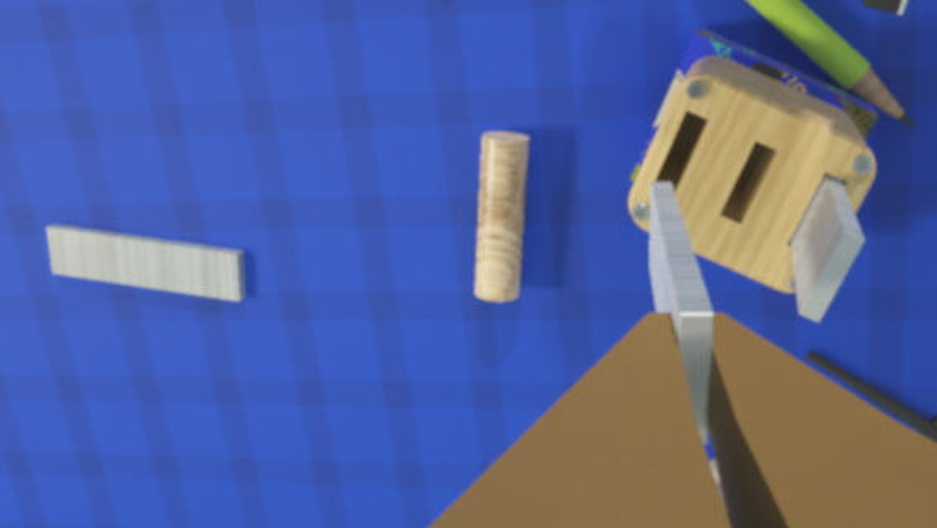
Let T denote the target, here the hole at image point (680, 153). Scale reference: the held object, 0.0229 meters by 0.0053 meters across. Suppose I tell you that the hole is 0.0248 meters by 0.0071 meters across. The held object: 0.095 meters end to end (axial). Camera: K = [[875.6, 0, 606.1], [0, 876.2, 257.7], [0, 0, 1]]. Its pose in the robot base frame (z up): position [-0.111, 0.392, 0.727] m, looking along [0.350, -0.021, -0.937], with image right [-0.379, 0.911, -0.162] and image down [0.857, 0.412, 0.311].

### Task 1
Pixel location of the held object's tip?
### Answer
(659, 224)
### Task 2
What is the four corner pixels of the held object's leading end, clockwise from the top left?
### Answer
(650, 181), (670, 181), (668, 265), (649, 265)
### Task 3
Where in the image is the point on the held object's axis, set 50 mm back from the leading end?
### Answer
(673, 286)
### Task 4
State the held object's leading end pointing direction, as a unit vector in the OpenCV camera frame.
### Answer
[0.00, -0.30, 0.95]
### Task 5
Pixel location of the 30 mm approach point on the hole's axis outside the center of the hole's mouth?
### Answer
(670, 175)
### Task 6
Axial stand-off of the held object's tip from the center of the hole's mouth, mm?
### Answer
Can't tell exactly when looking along the axis: about 25 to 52 mm. A look from the side would settle it.
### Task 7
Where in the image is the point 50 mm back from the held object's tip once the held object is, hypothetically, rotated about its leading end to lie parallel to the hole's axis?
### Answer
(634, 289)
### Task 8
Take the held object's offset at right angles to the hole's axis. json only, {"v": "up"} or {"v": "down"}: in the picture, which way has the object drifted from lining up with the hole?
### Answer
{"v": "down"}
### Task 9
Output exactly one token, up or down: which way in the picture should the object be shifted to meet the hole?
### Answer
up
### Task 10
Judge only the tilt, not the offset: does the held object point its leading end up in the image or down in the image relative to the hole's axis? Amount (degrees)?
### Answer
Down, 1°
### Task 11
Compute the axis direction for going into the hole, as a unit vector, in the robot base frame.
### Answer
[0.00, 0.00, -1.00]
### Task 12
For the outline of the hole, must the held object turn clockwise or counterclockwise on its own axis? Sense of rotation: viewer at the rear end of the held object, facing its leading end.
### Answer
Clockwise
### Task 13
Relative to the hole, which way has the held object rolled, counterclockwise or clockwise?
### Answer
Counterclockwise
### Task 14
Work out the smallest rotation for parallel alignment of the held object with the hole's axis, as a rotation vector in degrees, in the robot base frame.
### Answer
[8, 4, 0]
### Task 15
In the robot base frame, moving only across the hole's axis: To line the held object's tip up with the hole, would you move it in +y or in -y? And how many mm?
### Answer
-y, 3 mm
